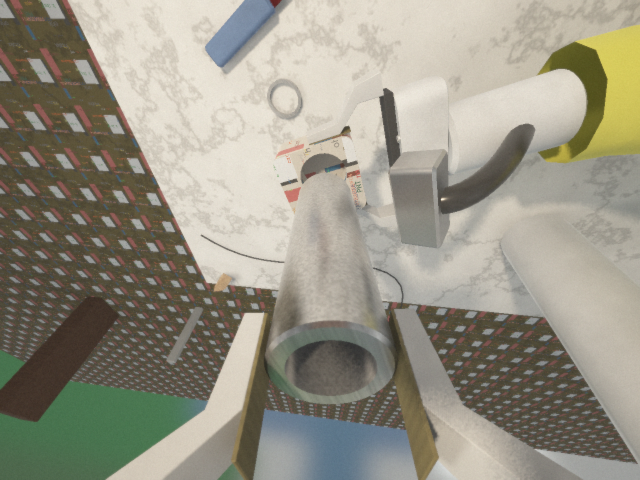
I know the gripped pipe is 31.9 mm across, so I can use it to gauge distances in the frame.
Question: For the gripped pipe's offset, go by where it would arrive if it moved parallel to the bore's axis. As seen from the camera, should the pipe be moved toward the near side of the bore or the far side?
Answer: far

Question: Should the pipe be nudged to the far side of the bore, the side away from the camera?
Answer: Yes

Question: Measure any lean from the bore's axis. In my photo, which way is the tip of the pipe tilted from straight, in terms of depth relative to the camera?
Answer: Away from the camera

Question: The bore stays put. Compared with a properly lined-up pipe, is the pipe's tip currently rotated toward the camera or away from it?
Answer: The tip is rotated 7° away from the camera.

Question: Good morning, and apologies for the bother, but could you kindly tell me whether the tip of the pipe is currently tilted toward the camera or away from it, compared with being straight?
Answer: Away
